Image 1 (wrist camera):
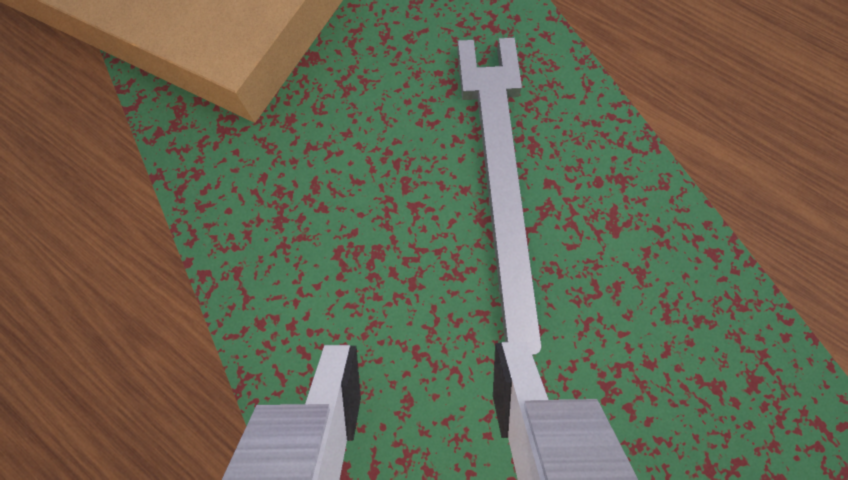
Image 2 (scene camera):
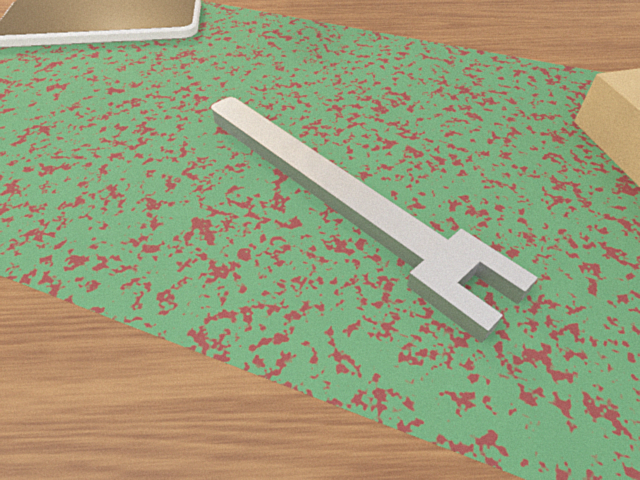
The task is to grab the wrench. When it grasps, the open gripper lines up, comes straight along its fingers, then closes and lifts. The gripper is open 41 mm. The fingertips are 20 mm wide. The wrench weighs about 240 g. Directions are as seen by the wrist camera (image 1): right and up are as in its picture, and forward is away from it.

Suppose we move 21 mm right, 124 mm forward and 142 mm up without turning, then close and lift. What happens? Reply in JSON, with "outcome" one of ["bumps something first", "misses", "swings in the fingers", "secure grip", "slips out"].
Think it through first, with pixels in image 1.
Open fingertips: (426, 61) and (498, 60)
Their height above the table: 21 mm
Way in: clear.
Between the pads: nothing. They close 7 mm short of it.
Answer: {"outcome": "misses"}

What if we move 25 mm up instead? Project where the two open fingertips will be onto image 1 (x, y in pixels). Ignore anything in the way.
(358, 290) and (493, 288)

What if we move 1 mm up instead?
(358, 369) and (493, 366)

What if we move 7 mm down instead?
(358, 395) and (493, 393)

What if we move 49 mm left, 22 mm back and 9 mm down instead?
(155, 431) and (314, 428)

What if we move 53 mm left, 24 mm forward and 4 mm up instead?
(219, 340) and (334, 338)

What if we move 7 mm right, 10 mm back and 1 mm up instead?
(377, 378) and (522, 376)

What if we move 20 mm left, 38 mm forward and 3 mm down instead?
(321, 352) and (427, 350)
